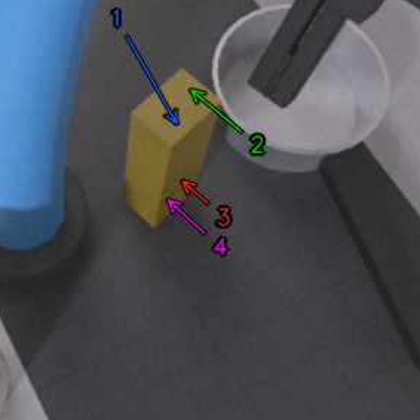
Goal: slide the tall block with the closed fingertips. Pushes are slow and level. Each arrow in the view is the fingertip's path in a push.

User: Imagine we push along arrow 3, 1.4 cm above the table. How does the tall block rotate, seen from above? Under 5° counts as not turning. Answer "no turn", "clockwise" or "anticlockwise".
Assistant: anticlockwise
